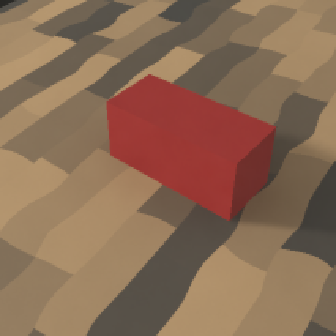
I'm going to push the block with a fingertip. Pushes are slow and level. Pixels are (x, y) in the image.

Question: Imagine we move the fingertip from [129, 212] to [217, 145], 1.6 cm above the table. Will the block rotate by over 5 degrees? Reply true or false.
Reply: true
